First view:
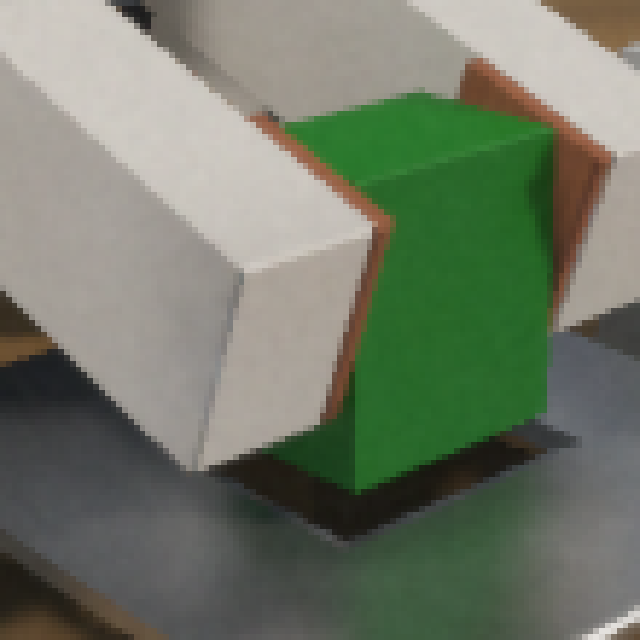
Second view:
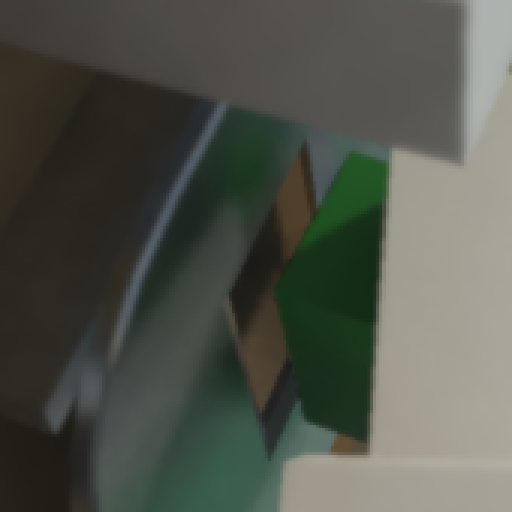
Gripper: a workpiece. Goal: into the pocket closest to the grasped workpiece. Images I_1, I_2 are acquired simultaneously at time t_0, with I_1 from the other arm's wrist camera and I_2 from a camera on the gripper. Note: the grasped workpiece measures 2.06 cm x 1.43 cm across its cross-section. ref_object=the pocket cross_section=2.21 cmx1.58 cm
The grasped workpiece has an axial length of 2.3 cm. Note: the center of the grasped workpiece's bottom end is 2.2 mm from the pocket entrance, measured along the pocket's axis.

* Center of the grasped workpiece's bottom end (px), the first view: (388, 426)
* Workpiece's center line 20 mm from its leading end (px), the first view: (389, 177)

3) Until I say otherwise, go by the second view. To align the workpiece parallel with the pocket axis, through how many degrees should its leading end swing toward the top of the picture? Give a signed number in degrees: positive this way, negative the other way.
-2

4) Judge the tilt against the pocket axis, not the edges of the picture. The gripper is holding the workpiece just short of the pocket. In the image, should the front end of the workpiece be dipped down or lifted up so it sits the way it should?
down
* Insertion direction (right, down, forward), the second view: [-0.96, -0.21, 0.21]
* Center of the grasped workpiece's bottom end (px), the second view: (323, 290)

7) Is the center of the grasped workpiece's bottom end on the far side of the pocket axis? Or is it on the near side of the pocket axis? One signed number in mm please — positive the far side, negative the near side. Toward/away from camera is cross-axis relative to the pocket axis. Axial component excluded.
0.5
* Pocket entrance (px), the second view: (294, 291)

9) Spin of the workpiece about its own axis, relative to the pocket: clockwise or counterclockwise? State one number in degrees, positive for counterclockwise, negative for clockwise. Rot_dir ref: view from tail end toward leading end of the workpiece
0
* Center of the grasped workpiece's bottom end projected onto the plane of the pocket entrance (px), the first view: (387, 452)
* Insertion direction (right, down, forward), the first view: [-0.08, 0.93, 0.35]
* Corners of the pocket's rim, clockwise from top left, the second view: (317, 136), (340, 287), (274, 433), (238, 295)
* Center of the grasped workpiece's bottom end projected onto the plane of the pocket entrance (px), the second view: (298, 283)
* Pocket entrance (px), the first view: (380, 448)
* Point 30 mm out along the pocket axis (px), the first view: (395, 77)

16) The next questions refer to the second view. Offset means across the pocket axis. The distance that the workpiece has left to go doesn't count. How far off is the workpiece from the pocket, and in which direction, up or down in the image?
0.7 mm up

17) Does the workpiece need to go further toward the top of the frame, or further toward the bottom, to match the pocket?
Further toward the bottom

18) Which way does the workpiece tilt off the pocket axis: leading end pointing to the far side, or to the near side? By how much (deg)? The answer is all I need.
Far side, 2°

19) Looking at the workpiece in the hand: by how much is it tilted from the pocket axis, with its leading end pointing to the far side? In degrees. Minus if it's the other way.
2
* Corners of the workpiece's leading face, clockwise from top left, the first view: (226, 437), (417, 365), (546, 415), (355, 496)

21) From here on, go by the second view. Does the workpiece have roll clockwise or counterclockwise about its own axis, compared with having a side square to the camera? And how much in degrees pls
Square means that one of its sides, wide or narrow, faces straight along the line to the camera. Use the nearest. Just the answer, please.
Clockwise, 29°

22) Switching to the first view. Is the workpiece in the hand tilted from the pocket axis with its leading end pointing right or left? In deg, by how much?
Right, 2°
